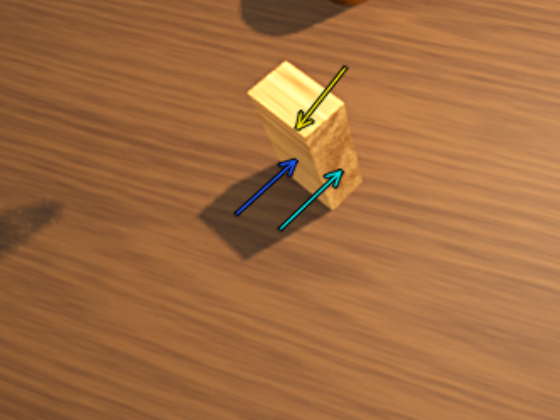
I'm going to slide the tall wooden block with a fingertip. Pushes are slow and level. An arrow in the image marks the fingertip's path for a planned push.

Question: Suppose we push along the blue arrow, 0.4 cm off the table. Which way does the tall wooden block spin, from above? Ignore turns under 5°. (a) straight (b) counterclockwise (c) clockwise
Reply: c
